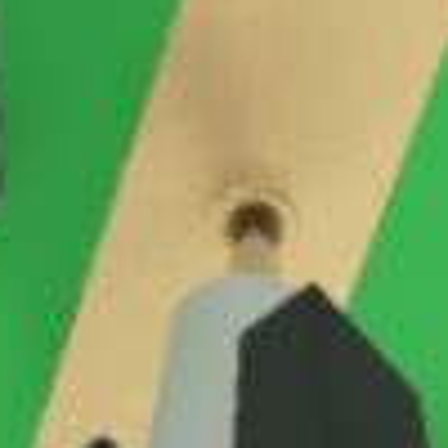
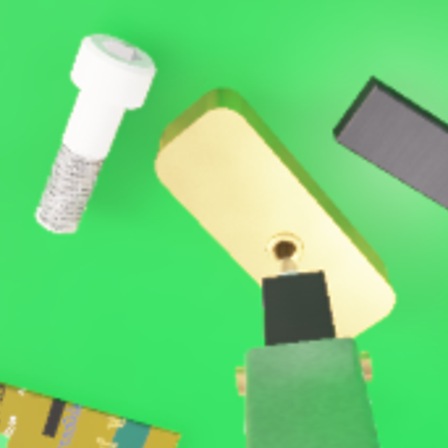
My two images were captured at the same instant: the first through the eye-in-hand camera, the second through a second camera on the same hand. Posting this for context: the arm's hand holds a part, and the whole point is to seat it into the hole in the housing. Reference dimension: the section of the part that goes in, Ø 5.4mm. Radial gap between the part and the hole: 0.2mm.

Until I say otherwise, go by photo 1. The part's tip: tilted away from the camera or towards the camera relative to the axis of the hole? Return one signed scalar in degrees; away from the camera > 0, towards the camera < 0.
-1
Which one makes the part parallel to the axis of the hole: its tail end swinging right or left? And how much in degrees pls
Right, 1°
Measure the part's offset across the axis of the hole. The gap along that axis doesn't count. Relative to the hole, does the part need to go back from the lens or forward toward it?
Back from the lens, 1 mm.
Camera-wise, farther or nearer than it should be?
Nearer
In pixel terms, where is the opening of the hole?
(252, 231)
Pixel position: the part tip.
(256, 228)
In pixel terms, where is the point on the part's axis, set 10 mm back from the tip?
(251, 277)
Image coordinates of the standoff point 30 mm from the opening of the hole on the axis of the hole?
(243, 391)
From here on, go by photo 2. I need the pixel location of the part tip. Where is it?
(287, 256)
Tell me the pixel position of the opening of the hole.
(285, 251)
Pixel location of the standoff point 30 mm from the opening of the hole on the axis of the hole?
(291, 313)
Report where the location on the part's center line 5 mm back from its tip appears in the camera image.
(288, 265)
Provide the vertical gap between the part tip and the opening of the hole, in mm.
1 mm
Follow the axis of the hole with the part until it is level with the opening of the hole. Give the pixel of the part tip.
(287, 254)
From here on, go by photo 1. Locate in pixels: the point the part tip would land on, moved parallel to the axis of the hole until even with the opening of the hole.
(256, 223)
